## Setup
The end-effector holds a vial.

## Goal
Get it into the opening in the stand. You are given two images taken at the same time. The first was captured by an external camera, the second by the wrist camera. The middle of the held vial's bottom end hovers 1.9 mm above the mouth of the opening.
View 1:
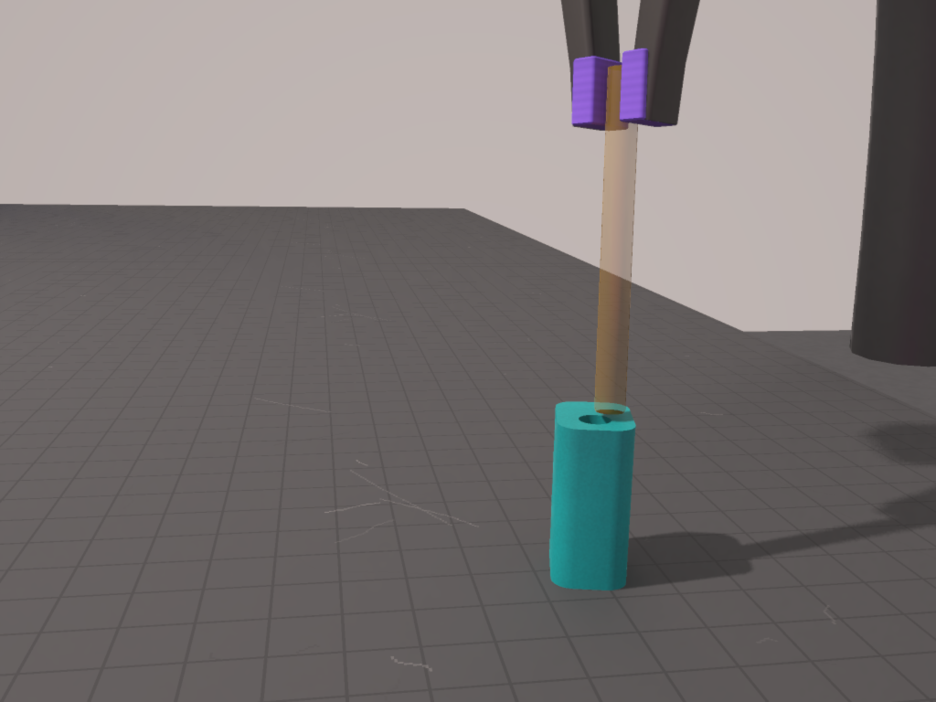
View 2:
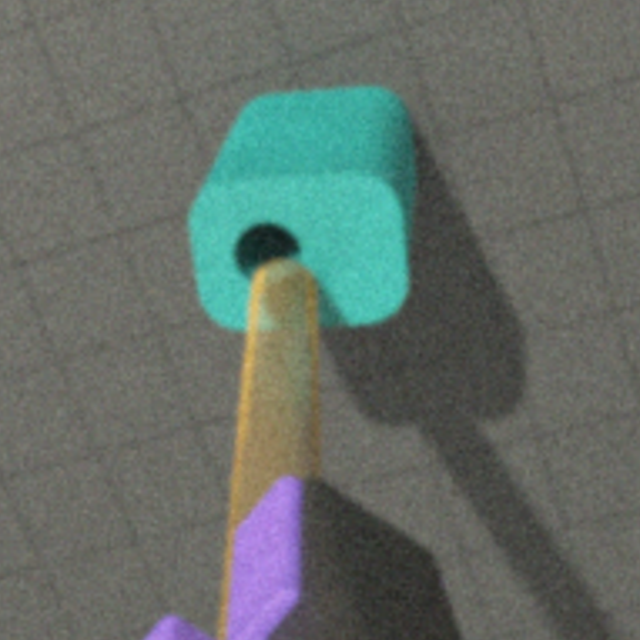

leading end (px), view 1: [609, 411]
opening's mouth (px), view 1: [594, 419]
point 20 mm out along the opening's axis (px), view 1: [598, 353]
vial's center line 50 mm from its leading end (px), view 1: [616, 242]
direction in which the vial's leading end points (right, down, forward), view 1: [-0.02, 0.99, 0.13]
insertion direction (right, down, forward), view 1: [-0.02, 0.98, 0.22]
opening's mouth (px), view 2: [267, 254]
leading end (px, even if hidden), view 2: [284, 287]
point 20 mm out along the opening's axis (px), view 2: [250, 308]
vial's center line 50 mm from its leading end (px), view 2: [278, 449]
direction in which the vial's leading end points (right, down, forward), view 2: [0.00, -0.34, 0.94]
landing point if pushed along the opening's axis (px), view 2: [285, 282]
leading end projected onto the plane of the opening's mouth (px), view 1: [609, 418]
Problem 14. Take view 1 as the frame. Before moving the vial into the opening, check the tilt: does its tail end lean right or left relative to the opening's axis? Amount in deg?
left, 1 deg
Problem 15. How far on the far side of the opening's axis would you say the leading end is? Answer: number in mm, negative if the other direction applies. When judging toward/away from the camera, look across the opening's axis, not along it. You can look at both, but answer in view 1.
2
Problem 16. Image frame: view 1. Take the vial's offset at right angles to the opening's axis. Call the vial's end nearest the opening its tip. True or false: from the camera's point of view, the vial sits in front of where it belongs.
False
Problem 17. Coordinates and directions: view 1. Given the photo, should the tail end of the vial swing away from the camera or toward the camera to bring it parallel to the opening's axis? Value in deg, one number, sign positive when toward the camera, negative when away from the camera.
5
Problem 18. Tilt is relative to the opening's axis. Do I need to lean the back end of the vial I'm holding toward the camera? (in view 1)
Yes.
